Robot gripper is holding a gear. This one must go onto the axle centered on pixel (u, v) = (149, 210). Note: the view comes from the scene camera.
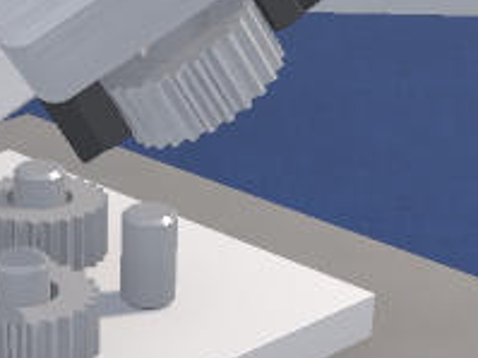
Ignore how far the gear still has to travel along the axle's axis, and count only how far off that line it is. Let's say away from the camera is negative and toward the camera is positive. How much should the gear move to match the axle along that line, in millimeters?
-28.3 mm

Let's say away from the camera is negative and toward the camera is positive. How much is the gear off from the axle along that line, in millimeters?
+28.3 mm

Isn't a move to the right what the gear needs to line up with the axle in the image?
No

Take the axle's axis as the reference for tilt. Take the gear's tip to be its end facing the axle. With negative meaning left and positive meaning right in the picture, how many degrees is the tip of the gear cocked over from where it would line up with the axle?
31°

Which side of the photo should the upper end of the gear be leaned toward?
The right.

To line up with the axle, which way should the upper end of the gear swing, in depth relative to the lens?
Away from the lens
